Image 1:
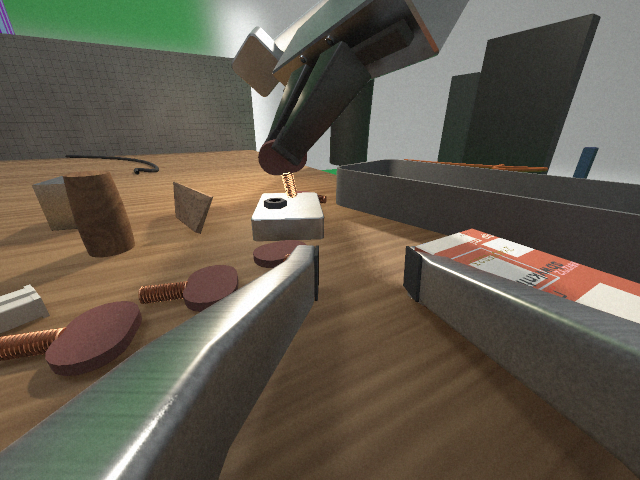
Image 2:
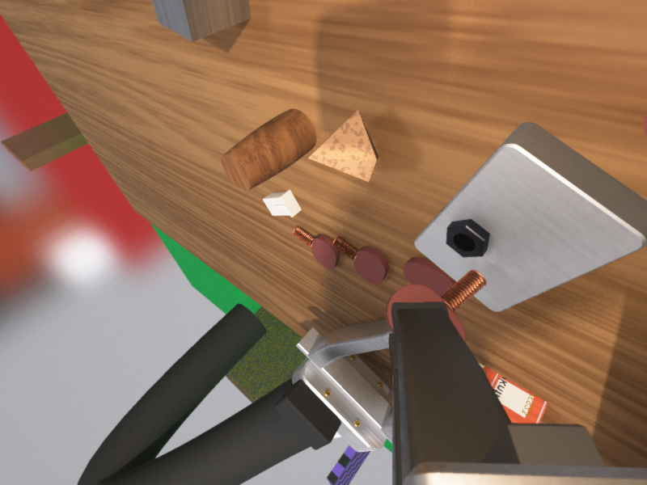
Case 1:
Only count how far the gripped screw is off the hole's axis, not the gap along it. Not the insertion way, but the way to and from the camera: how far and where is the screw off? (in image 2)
7.7 mm too far from the camera

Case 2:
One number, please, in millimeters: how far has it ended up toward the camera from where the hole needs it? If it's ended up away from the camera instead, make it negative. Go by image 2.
-7.7 mm

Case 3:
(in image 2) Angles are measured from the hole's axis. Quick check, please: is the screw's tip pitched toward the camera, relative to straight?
Yes

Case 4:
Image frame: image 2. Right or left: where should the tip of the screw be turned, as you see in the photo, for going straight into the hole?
left

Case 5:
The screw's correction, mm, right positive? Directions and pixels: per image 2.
-11.4 mm
